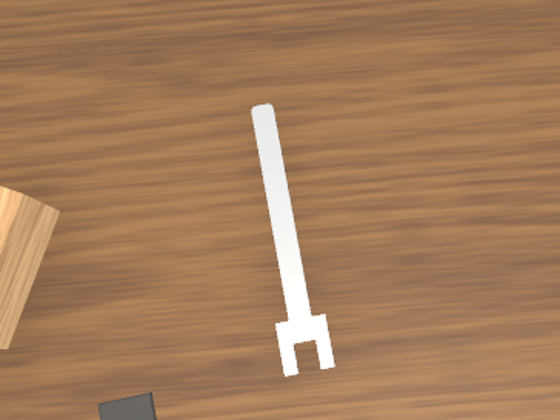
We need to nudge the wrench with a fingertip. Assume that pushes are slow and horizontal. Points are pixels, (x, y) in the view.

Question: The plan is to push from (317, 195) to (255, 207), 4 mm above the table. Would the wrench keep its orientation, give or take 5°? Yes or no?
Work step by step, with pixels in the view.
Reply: In the view, it goes mostly left.
The center of mass is at (287, 248).
The push's line passes above the center of mass.
Pushing left, above the center of mass, turns it counterclockwise.
Answer: No
